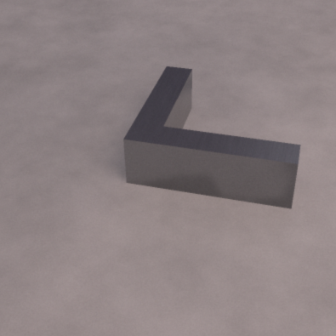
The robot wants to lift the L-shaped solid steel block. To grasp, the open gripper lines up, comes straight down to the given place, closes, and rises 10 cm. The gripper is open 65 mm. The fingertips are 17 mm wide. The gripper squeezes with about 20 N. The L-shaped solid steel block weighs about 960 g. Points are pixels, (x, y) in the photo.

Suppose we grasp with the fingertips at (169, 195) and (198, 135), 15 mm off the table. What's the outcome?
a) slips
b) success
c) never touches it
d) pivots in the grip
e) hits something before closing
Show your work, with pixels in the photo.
Way in: clear.
The fingers overlap it by 19 mm from their tips.
Width at the pads: 19 mm
Once gripped, the pads press on it head-on.
Weight: about 960 g
Center of mass: (189, 141), 22 mm horizontally from the middle of where it's gripped
The pads can hold that.
Answer: b
